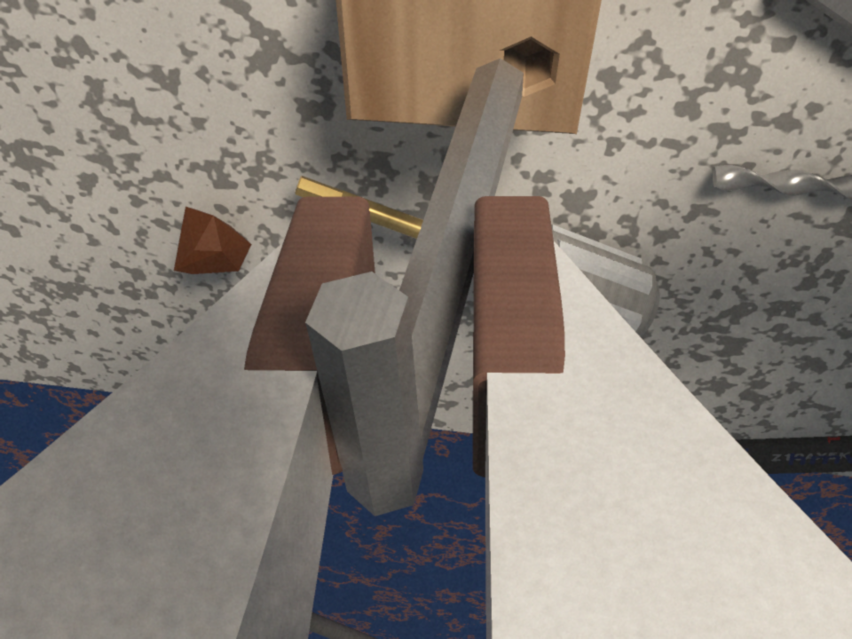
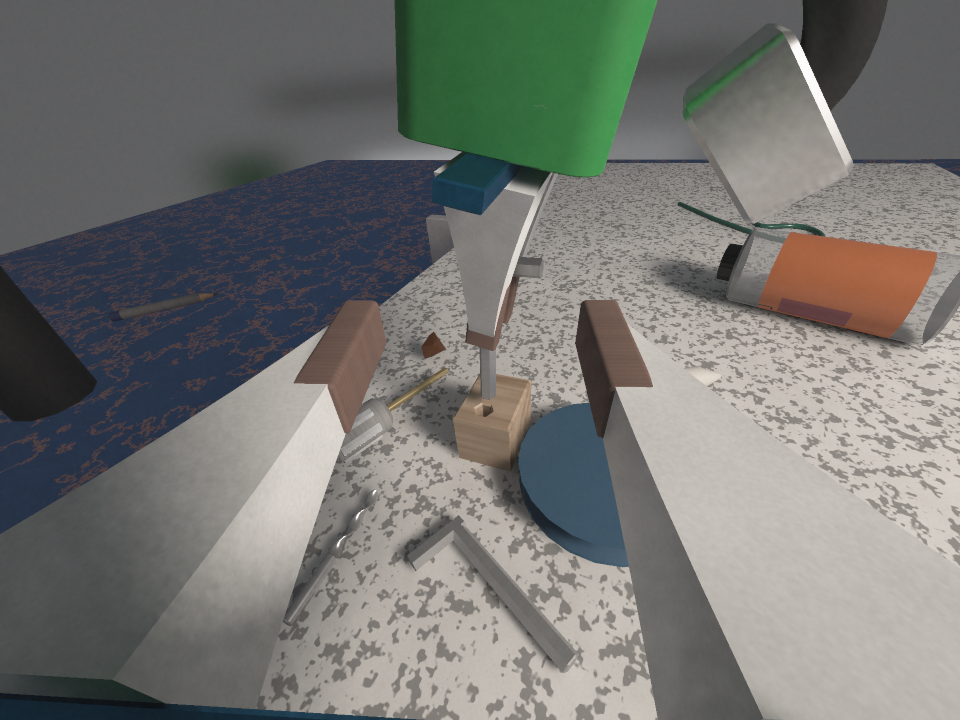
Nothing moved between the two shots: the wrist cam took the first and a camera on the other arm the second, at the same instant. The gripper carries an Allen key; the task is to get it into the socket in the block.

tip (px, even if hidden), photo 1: (499, 80)
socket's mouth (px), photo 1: (527, 67)
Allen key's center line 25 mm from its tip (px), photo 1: (467, 186)
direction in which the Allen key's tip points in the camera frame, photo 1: [0.23, -0.75, 0.61]
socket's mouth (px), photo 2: (483, 409)
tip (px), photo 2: (488, 395)
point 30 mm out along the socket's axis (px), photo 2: (479, 363)
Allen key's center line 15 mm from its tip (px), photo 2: (488, 370)
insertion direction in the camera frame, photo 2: [0.08, 0.80, 0.60]
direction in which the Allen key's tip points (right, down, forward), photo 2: [0.02, 0.87, 0.49]
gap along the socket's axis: 6.0 mm
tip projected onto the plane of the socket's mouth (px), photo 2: (489, 404)
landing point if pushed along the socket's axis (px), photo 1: (501, 58)
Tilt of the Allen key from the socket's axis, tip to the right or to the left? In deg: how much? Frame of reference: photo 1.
8° right
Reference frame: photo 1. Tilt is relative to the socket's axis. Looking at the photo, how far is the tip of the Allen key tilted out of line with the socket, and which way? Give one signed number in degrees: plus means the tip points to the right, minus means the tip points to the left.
8°
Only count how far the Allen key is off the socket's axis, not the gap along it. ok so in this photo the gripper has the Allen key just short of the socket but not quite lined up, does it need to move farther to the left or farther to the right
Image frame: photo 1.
farther to the right
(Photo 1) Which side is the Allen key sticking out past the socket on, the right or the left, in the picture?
left
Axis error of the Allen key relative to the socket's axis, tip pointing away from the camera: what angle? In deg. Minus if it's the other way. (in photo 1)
1
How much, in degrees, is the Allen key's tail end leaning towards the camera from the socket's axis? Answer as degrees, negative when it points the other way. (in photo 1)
1
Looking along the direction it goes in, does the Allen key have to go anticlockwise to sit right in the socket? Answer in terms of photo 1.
No
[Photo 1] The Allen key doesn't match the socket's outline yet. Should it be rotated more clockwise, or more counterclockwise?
It should be rotated more clockwise.
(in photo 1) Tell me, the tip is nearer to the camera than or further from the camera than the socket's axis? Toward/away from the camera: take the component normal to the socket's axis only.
nearer
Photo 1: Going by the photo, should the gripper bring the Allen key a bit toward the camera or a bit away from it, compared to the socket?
A bit away from the camera, 1.6 mm.
